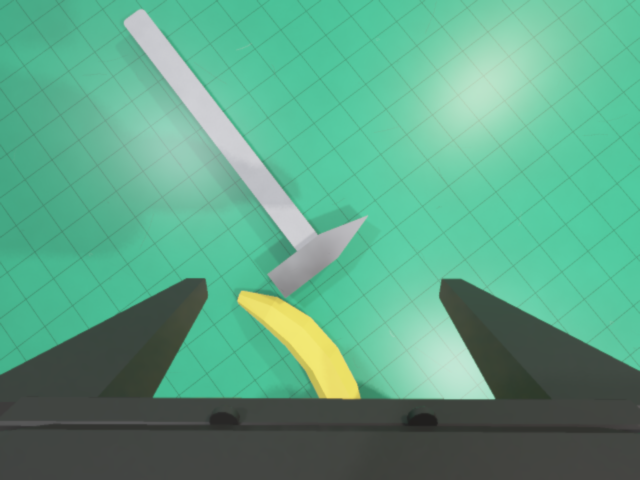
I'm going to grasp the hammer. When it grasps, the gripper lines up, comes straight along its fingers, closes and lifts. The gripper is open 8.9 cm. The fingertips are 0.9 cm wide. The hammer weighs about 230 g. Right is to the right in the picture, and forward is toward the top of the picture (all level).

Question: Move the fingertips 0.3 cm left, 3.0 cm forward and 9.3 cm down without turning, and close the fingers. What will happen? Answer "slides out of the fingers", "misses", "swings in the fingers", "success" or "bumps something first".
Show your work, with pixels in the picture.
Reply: Open fingertips: (255, 231) and (383, 230)
Their height above the table: 1.5 cm
Way in: clear.
The fingers overlap it by 0.8 cm from their tips.
They meet a corner or a slope.
That's too steep for friction to hold.
Answer: slides out of the fingers
